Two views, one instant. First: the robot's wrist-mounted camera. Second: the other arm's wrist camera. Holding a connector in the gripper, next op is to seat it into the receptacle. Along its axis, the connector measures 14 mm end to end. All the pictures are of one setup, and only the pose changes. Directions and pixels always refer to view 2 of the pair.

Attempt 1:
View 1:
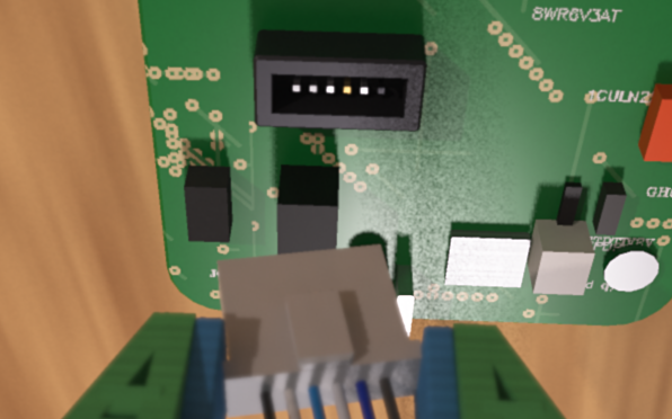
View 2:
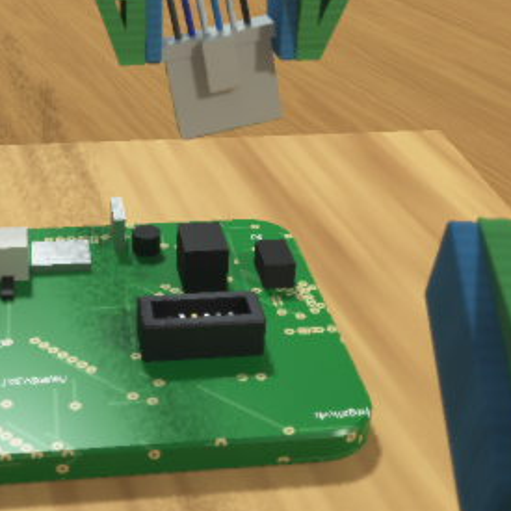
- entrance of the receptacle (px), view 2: (200, 307)
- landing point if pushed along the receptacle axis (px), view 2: (220, 308)

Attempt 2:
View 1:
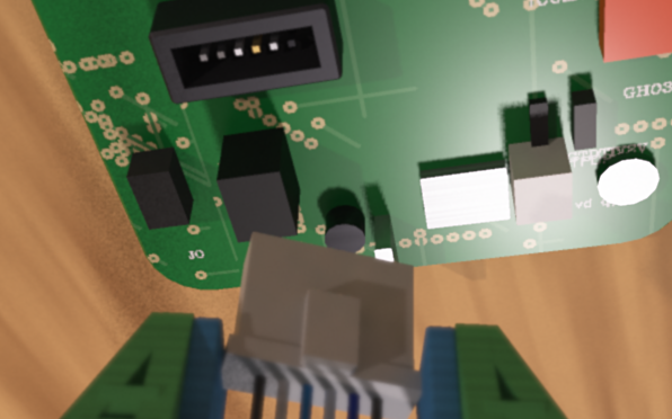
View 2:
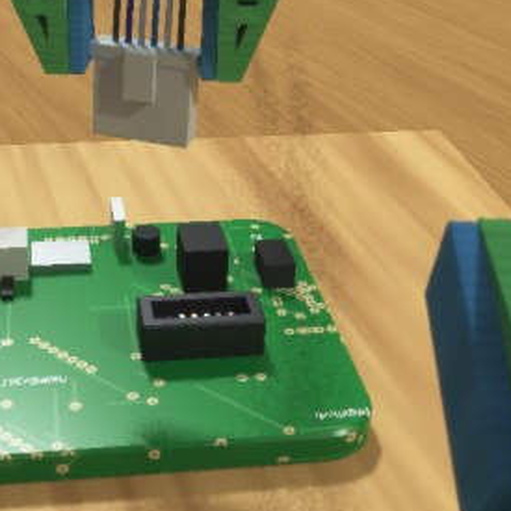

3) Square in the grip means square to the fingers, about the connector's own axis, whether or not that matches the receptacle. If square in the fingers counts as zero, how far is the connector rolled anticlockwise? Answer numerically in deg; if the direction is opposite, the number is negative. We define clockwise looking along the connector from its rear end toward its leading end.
-13
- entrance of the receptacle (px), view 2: (200, 307)
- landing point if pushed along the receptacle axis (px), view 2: (142, 292)
